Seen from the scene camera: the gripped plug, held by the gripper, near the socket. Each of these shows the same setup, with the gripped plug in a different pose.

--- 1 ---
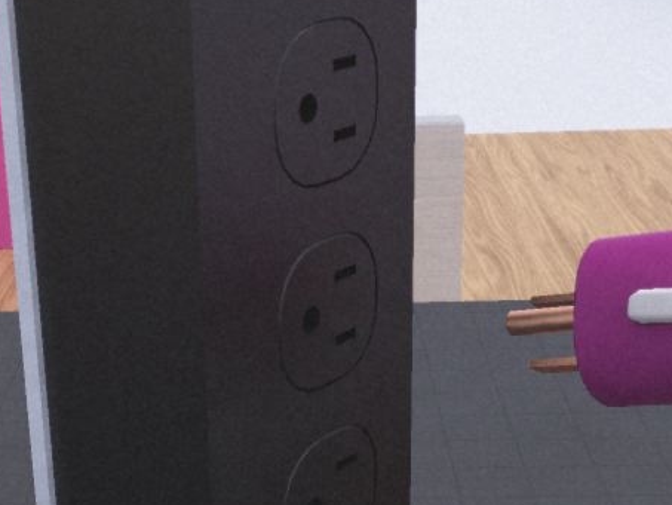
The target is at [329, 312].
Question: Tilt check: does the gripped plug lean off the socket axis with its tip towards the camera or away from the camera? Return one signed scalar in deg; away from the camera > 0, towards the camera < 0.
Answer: 0
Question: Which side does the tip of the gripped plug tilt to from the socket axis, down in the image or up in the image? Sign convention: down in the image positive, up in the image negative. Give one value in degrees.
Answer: 15
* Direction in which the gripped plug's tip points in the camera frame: [-0.79, 0.03, 0.61]
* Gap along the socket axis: 24.0 mm

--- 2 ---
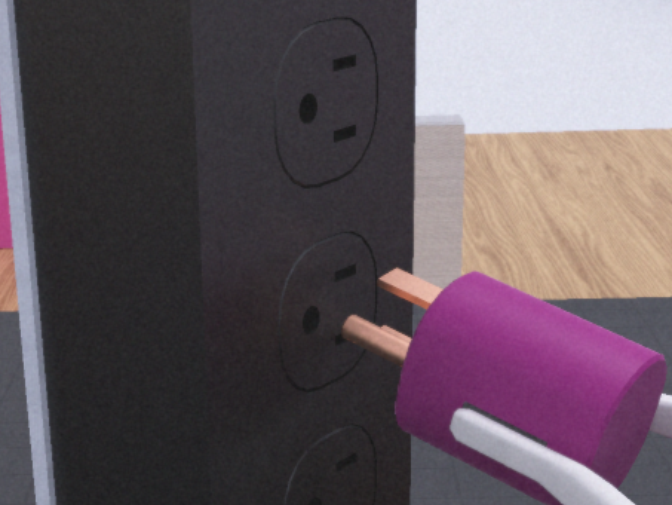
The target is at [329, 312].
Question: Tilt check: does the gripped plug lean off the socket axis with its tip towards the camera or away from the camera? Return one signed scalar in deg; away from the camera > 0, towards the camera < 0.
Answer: -8
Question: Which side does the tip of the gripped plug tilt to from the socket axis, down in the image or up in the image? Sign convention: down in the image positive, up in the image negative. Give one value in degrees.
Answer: -13
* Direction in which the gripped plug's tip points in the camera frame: [-0.78, -0.44, 0.45]
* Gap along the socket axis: 6.3 mm

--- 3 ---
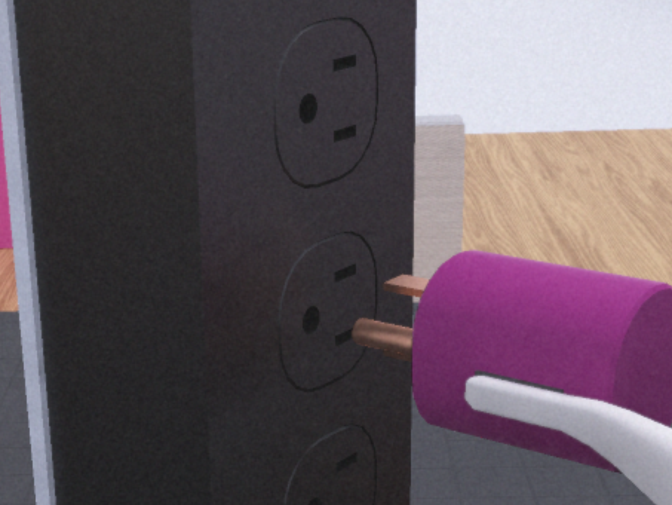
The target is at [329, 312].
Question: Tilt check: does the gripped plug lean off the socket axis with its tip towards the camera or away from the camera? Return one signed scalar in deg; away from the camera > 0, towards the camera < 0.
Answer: 0
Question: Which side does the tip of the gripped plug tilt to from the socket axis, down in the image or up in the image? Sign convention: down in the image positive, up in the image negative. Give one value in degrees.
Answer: 0
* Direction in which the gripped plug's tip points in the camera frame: [-0.76, -0.22, 0.61]
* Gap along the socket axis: 10.5 mm

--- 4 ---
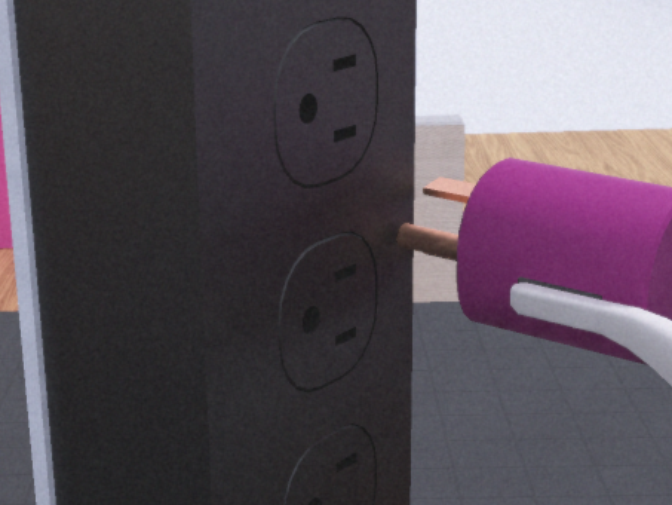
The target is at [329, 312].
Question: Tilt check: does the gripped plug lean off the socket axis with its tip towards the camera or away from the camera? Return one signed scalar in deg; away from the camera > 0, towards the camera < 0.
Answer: -4
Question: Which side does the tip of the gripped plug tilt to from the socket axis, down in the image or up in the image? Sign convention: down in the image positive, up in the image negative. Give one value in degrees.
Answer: -2
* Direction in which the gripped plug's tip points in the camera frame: [-0.79, -0.26, 0.55]
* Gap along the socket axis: 0.9 mm

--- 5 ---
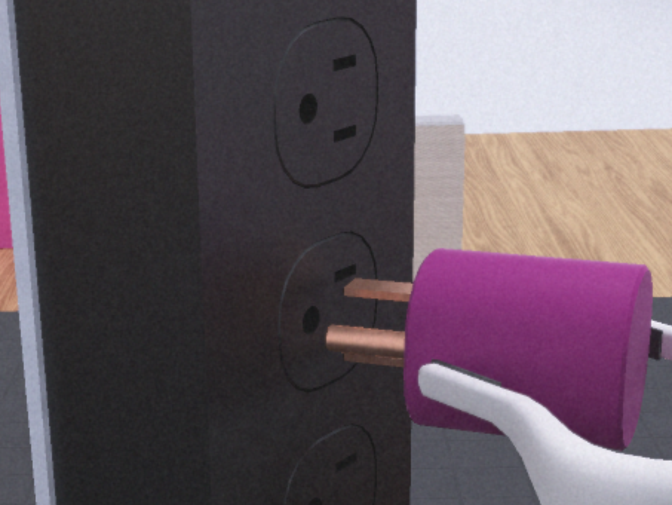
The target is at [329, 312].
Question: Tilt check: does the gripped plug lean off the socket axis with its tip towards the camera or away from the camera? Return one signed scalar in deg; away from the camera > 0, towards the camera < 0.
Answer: -16
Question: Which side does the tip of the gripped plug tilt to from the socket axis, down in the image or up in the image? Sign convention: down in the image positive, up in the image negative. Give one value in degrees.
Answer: 6
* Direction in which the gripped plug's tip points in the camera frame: [-0.92, -0.12, 0.38]
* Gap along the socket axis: 5.7 mm

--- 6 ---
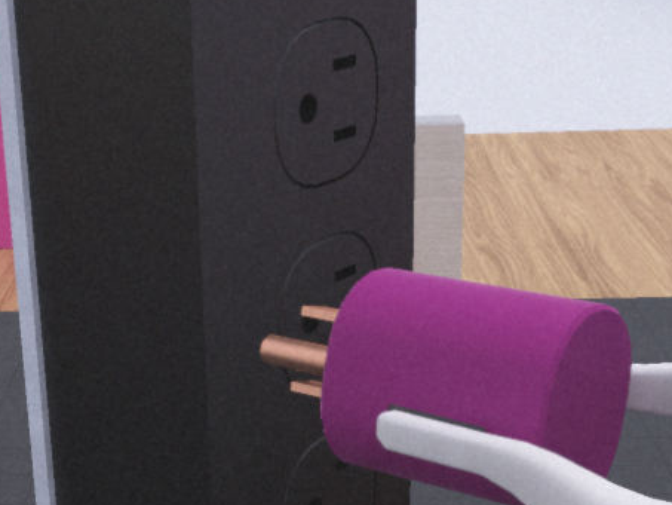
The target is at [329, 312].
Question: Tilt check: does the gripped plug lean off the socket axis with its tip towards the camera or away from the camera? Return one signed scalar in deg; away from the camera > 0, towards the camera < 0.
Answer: -1
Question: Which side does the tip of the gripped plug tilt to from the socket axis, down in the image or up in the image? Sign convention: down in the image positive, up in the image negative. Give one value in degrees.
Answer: 1
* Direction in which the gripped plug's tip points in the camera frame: [-0.78, -0.21, 0.60]
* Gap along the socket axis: 16.1 mm

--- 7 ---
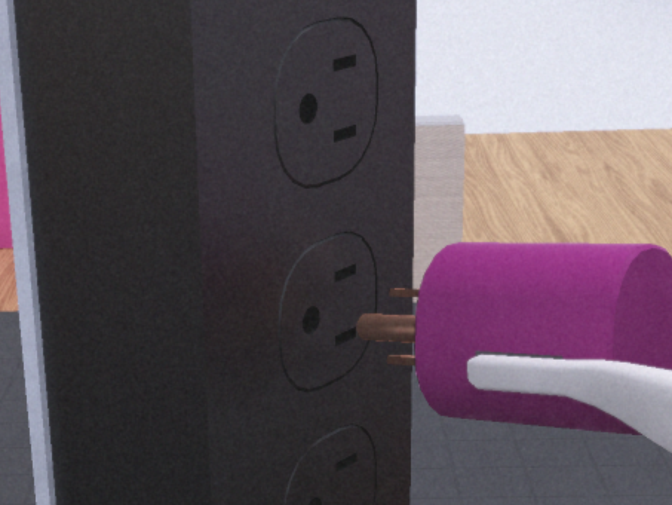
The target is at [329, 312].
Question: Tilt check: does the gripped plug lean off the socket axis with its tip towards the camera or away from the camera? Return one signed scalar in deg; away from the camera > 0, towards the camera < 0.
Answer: 3
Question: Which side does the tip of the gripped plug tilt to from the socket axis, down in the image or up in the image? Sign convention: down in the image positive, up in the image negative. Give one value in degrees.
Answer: 8
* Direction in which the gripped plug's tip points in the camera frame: [-0.75, -0.09, 0.65]
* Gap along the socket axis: 8.8 mm

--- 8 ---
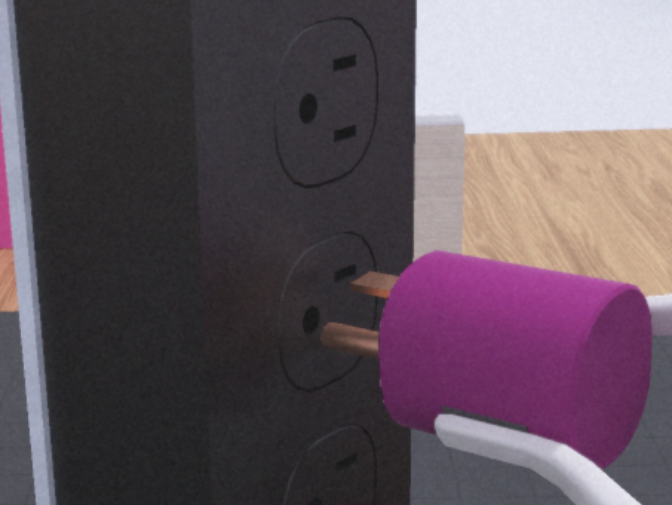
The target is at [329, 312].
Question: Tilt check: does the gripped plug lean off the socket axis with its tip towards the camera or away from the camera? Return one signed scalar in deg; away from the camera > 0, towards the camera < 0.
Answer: 0
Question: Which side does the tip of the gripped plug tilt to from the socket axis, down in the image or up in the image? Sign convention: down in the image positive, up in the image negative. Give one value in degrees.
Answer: 0
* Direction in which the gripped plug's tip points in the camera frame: [-0.76, -0.22, 0.61]
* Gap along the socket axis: 6.0 mm
